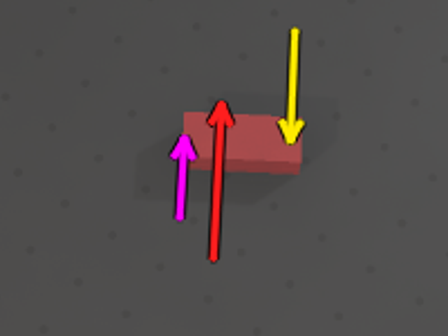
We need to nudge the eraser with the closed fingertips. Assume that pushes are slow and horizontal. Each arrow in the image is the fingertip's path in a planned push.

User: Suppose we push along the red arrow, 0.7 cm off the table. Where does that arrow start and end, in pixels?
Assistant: From (213, 258) to (221, 105)

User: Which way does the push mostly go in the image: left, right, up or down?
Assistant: up

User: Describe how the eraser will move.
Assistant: It slides, and turns clockwise by about 55° (seen from above).
